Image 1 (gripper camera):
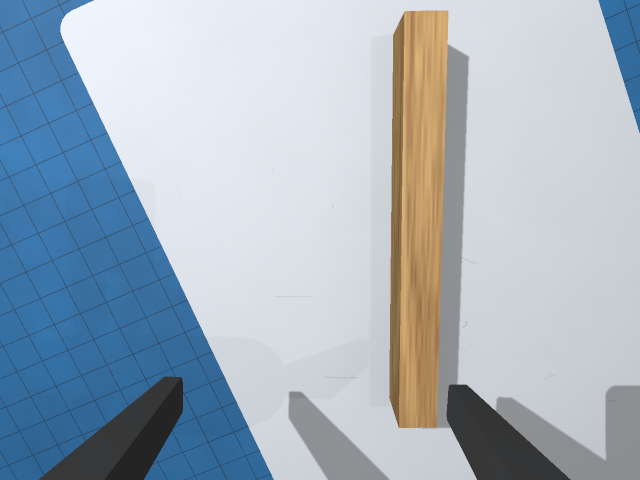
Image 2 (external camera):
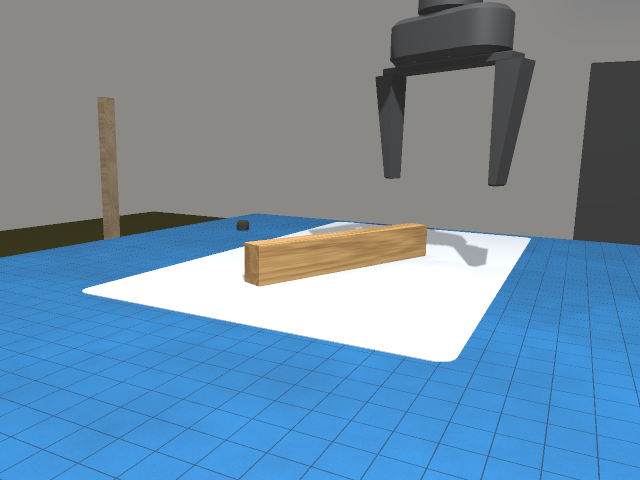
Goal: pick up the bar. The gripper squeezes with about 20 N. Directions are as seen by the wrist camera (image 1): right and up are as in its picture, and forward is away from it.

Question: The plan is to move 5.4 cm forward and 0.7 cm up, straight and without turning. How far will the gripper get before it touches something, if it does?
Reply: About 4.5 cm

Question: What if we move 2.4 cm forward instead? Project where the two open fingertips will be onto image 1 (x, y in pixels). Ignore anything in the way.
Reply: (200, 373) and (431, 379)
